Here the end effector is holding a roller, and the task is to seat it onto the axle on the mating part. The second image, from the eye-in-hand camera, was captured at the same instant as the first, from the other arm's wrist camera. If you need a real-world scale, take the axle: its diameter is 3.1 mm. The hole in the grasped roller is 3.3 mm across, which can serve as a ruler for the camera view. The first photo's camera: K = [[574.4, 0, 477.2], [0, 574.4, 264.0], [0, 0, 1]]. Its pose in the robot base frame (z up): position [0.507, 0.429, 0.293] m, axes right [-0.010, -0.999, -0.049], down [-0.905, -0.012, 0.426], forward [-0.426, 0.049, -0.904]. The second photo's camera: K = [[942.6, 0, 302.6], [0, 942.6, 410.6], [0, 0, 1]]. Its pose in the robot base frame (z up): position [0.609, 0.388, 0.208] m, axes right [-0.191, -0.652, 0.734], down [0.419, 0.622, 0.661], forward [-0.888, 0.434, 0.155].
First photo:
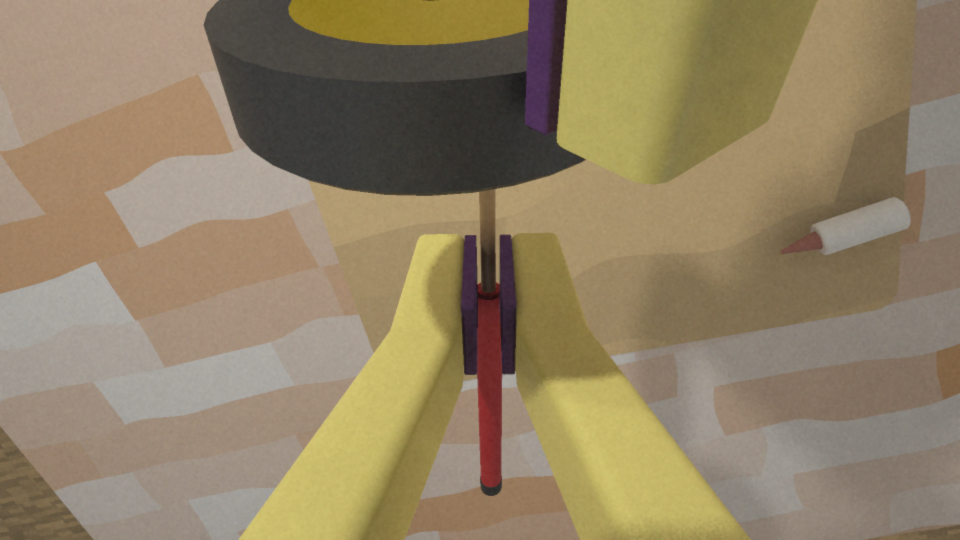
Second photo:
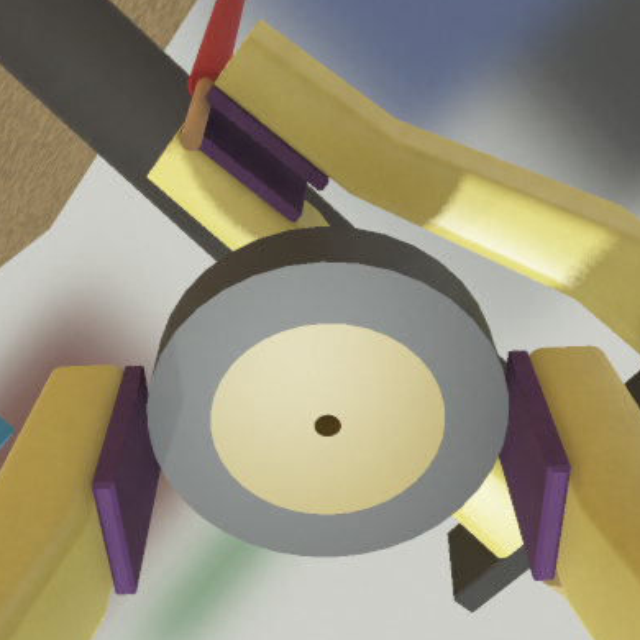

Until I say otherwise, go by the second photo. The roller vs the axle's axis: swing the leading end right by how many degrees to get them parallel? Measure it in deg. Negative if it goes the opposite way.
0

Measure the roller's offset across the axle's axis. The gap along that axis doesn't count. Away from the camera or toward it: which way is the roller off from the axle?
away

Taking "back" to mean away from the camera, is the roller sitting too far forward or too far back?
too far back
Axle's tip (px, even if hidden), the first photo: [487, 181]
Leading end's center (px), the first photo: [439, 93]
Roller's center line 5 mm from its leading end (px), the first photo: [436, 48]
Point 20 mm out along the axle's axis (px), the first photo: [485, 74]
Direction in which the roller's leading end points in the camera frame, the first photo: [0.02, 0.77, 0.64]
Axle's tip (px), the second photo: [190, 140]
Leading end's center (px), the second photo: [325, 379]
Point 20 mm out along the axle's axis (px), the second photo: [175, 194]
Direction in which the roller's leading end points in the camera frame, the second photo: [0.00, -0.57, 0.82]
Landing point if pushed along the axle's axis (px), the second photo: [322, 278]
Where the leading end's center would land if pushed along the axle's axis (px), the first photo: [452, 285]
